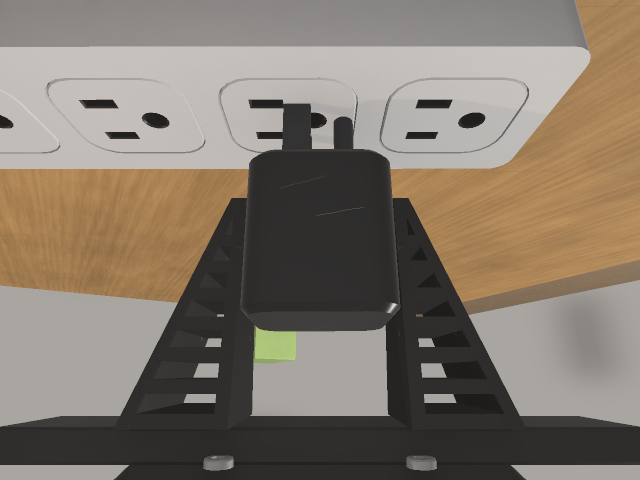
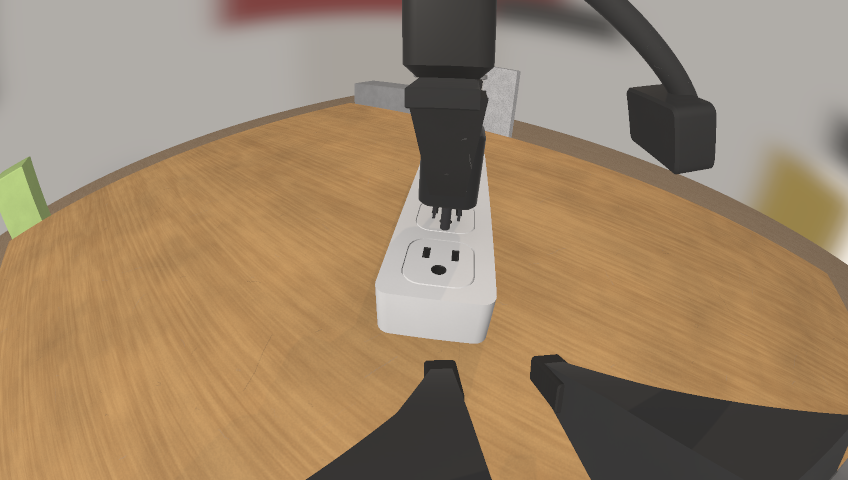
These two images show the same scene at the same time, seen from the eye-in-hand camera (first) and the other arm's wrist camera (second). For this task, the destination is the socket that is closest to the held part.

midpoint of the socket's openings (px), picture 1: [290, 120]
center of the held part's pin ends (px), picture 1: [319, 121]
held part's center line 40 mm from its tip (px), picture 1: [320, 277]
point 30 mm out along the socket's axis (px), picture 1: [286, 233]
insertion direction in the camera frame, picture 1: [0.00, -0.94, 0.35]
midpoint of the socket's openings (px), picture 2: [446, 215]
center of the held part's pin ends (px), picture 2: [445, 222]
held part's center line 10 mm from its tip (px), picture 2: [447, 205]
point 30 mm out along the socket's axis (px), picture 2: [451, 161]
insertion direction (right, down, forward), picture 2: [-0.05, 0.83, 0.56]
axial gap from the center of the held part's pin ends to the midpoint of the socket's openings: 0 mm
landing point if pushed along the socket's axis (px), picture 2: [445, 222]
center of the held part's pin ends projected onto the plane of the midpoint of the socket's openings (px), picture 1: [319, 120]
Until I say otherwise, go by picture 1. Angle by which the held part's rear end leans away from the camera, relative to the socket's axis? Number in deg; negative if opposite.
0
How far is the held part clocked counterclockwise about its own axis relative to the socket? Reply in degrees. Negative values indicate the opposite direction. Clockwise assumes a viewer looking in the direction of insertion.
0
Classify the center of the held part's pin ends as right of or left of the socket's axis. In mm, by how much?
right, 7 mm
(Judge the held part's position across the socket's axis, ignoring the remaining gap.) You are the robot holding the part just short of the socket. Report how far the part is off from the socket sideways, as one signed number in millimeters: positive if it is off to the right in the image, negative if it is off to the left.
+7 mm
